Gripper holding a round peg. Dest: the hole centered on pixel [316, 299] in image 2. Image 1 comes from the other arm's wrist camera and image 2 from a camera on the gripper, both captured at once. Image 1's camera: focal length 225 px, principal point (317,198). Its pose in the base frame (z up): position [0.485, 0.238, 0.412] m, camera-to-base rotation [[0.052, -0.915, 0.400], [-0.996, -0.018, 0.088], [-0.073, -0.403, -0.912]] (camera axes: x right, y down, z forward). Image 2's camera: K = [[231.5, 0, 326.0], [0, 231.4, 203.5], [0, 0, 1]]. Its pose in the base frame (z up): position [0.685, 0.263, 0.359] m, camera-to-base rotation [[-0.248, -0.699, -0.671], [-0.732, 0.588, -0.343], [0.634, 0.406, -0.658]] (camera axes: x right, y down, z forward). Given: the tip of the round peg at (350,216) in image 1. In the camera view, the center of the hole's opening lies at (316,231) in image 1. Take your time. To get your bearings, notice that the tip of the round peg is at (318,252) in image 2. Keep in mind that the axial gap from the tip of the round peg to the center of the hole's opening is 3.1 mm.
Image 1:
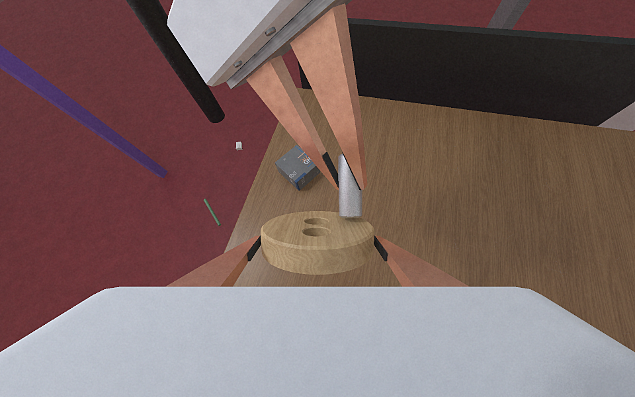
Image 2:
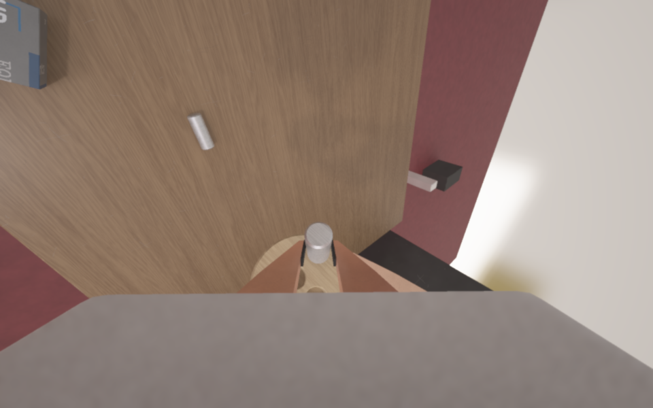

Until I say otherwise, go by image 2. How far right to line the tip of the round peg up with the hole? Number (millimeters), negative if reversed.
-1

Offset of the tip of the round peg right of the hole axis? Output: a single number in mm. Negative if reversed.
+1

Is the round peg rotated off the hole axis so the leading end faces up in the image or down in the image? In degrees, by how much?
down, 6°

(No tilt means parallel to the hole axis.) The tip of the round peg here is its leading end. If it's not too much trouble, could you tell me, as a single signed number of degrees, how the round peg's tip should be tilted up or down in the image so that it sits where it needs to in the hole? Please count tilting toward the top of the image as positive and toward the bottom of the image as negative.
+6°

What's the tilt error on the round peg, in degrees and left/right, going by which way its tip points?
8° right

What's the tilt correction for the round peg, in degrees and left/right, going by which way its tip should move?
8° left

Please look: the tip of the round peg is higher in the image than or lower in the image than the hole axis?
higher

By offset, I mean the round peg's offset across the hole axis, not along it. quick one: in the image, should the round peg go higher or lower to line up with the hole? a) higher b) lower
b
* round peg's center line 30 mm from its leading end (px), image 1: (350,176)
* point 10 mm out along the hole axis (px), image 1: (316,216)
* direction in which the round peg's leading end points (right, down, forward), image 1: [0.02, 1.00, 0.04]
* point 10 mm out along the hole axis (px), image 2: (318,300)
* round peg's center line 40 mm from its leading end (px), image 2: (318,237)
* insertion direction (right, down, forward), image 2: [-0.16, 0.34, 0.93]
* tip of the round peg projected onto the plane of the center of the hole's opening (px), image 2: (317,253)
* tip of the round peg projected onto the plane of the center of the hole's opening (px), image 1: (350,221)

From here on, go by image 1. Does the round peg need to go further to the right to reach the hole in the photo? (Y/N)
N
